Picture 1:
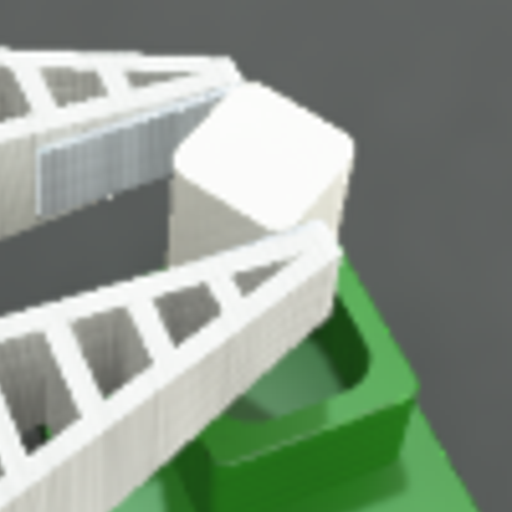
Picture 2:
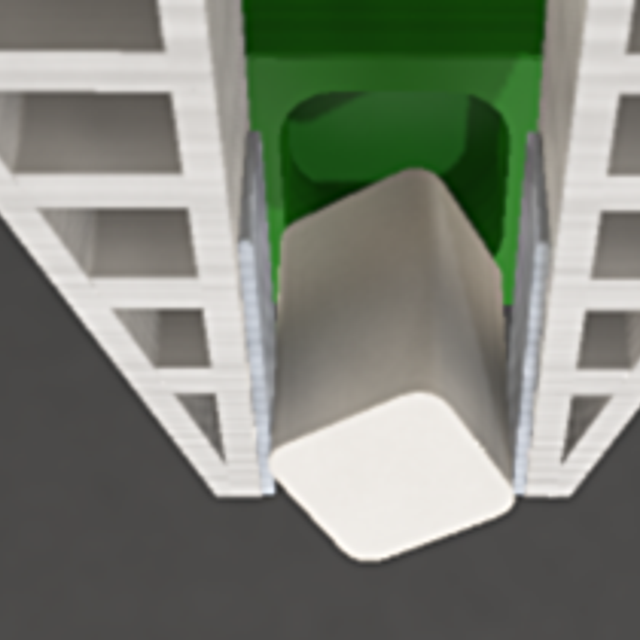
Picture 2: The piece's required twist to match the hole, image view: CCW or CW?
CW
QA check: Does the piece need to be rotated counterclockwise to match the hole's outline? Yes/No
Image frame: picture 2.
No
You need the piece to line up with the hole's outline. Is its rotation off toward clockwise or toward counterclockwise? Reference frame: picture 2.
It's off toward counterclockwise.
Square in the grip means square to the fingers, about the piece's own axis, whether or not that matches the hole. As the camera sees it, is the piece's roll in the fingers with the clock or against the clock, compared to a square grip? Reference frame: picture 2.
against the clock
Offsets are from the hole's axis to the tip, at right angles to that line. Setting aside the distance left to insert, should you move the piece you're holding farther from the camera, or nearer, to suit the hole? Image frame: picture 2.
Farther
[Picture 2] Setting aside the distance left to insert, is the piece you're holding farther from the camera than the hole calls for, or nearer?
Nearer
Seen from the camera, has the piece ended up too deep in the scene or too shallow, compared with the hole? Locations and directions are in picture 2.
Too shallow
